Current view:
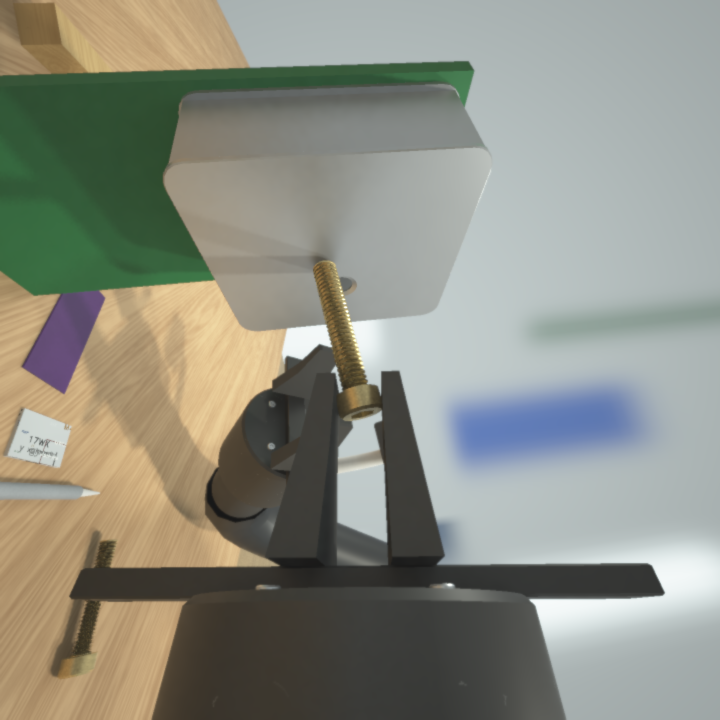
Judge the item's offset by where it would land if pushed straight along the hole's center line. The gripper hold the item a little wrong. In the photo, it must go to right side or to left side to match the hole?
Right side
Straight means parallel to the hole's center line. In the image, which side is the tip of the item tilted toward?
Left
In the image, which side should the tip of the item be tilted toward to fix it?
Right
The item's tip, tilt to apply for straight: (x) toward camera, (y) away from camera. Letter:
y
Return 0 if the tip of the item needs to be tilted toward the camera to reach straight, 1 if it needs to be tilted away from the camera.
1
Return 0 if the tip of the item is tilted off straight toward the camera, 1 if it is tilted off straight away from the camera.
0
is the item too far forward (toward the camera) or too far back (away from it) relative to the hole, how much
too far forward, 15 mm
